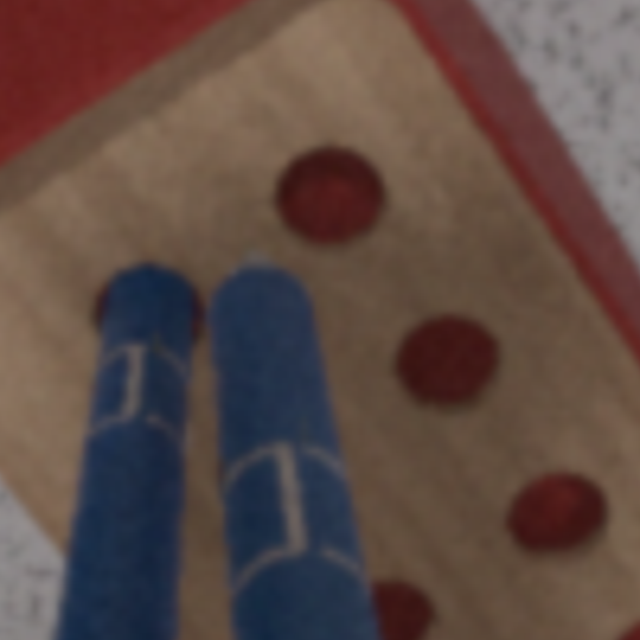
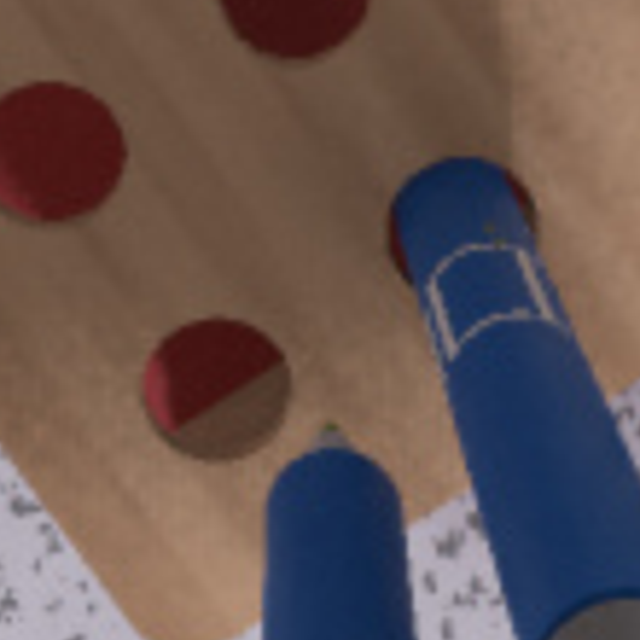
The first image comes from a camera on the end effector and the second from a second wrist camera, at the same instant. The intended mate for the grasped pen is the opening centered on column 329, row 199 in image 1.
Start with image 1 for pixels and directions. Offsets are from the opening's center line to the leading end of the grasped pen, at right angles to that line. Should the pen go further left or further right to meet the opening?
right
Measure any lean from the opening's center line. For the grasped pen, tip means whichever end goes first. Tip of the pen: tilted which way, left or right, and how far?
2° to the left
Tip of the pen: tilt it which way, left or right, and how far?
2° to the right
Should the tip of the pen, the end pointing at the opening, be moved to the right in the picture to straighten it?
Yes
